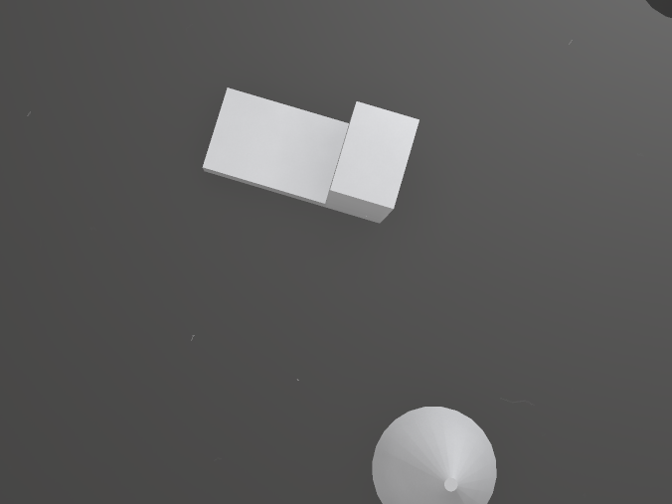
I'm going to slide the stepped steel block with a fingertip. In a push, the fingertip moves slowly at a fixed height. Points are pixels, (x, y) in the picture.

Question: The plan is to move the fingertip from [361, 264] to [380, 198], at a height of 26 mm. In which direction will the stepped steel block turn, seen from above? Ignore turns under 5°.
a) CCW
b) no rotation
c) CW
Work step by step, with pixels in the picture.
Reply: In the picture, it goes mostly up.
The center of mass is at [339, 160].
The push's line passes right of the center of mass.
Pushing up, right of the center of mass, turns it counterclockwise.
Answer: a
